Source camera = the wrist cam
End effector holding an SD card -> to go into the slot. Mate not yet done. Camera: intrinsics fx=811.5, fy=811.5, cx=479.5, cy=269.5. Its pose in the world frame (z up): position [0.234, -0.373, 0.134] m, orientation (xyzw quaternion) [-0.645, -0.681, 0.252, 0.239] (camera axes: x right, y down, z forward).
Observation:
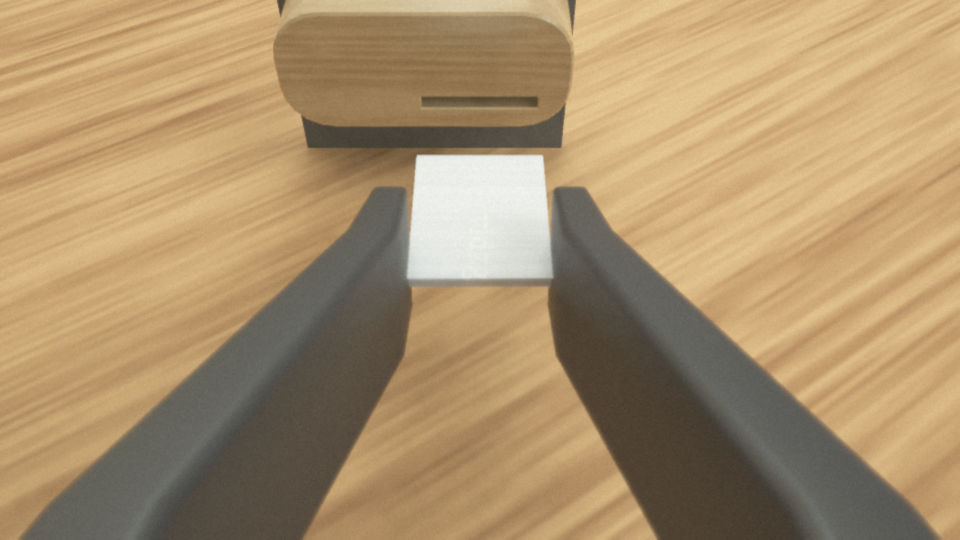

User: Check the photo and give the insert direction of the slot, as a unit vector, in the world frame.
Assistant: [-1.00, -0.05, 0.00]
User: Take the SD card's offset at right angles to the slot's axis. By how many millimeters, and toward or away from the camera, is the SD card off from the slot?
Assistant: 3.3 mm toward the camera.
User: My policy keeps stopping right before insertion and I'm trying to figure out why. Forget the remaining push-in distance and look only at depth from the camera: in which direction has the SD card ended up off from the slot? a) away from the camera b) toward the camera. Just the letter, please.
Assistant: b
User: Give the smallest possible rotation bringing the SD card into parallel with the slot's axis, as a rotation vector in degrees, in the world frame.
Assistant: [0, 2, 0]
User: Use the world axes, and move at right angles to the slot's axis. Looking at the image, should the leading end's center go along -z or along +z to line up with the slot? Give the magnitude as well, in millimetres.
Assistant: 3.3 mm -z
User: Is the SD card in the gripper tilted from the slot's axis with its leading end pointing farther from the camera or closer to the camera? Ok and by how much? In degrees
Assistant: 2° farther
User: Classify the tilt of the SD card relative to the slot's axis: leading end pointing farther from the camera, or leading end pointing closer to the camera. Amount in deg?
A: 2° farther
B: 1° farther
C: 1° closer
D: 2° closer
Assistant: A
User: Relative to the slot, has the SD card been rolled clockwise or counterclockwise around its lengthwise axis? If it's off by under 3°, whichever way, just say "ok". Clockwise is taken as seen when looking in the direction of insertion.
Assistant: ok
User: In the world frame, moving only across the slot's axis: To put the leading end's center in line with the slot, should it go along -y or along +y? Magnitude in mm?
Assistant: 0.0 mm
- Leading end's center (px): (479, 158)
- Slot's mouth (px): (479, 102)
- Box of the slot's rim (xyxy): [420, 97, 538, 108]
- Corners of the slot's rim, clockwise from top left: (420, 97), (538, 97), (537, 108), (421, 108)
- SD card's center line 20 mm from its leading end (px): (479, 232)
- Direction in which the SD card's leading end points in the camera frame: [0.00, -0.73, 0.68]
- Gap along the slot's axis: 21.5 mm
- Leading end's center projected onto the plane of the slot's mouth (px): (479, 90)
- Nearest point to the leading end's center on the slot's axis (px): (479, 171)
